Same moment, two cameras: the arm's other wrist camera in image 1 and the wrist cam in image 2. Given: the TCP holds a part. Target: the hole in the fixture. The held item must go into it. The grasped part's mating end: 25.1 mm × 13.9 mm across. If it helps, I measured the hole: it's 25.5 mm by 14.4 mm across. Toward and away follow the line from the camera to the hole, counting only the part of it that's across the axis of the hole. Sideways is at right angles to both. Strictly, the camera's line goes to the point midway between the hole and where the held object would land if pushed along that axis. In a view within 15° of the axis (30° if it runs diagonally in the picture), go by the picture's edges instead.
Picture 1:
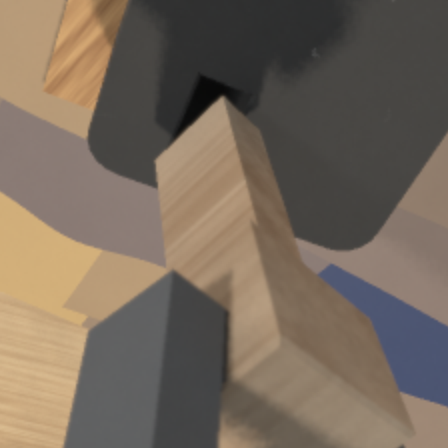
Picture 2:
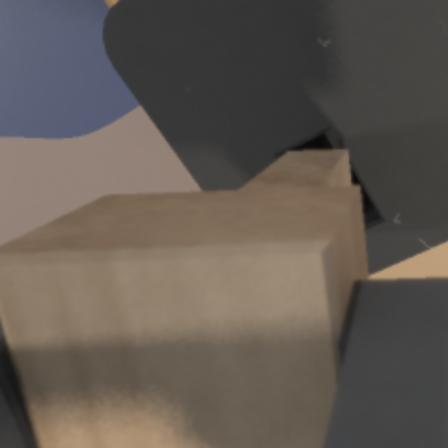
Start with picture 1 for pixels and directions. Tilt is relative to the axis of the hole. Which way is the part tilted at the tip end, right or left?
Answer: Left
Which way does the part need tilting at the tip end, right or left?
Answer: Right
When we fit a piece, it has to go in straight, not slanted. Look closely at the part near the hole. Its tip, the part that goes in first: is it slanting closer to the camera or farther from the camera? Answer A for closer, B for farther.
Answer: B
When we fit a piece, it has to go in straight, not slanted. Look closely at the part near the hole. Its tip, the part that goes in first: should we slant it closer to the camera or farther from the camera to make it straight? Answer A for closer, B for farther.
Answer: A
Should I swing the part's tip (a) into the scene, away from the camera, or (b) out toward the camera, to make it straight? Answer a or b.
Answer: b
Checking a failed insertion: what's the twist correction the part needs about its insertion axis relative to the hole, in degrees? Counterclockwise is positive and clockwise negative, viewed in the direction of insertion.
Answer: 23.8°
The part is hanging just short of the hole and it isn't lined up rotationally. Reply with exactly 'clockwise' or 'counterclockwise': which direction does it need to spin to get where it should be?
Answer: counterclockwise
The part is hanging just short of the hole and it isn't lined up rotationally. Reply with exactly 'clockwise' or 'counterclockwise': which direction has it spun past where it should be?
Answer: clockwise
